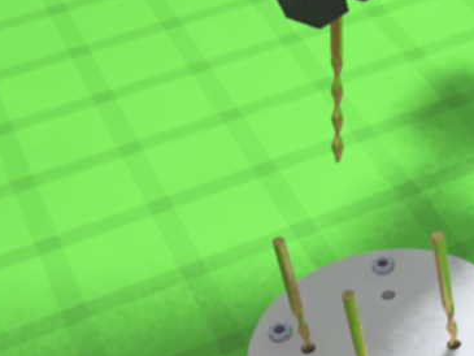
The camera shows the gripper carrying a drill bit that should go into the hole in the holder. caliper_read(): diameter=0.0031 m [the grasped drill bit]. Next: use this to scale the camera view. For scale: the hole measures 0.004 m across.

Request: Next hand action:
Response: Tilt the drill bit's upper end 10 degrees left and 9 degrees toward the camera, pivoting on its leading end. Move the drill bit 5.9 mm right and 8.0 mm toward the camera. Then guide it straight in.
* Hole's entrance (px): (388, 295)
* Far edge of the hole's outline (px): (387, 290)
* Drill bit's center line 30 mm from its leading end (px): (336, 49)
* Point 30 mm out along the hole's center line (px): (372, 212)
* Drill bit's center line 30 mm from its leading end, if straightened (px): (315, 60)
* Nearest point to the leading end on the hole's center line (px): (364, 174)
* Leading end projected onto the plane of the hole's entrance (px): (363, 280)
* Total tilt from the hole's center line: 13 degrees
